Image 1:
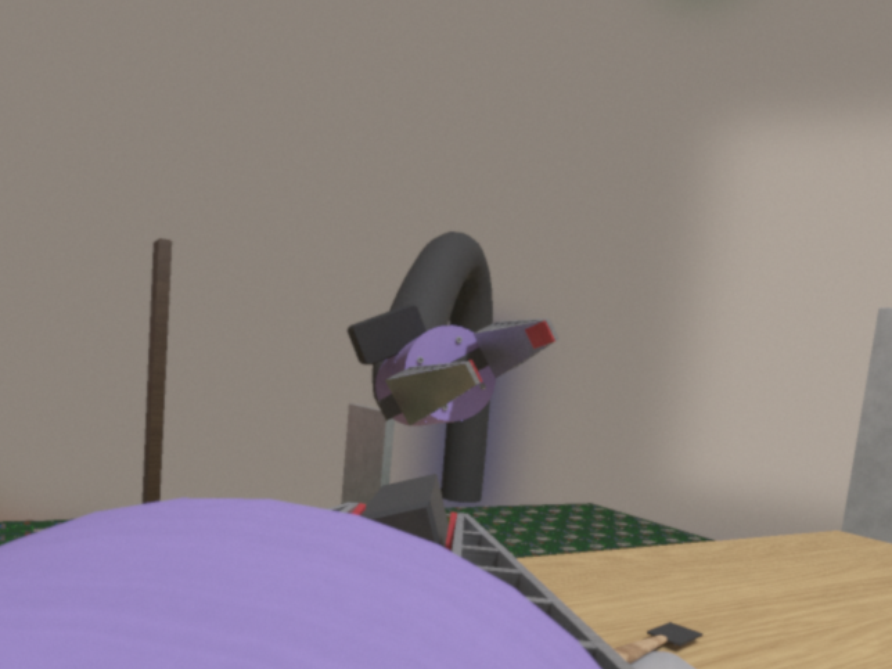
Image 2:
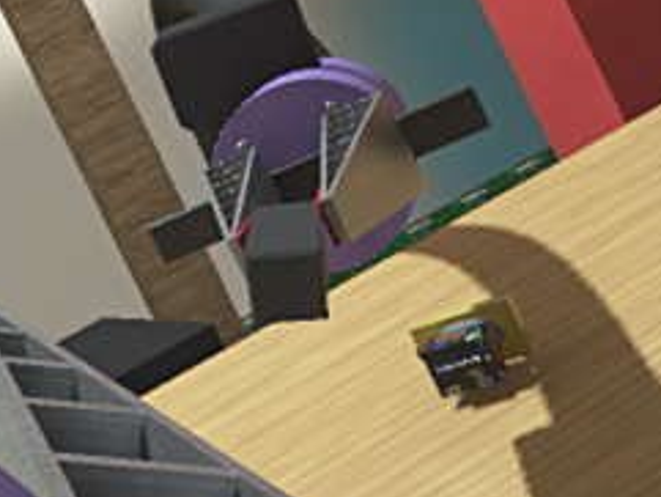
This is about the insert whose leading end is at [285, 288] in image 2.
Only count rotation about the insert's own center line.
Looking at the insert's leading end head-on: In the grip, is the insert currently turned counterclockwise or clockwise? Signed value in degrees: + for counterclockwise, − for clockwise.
-18
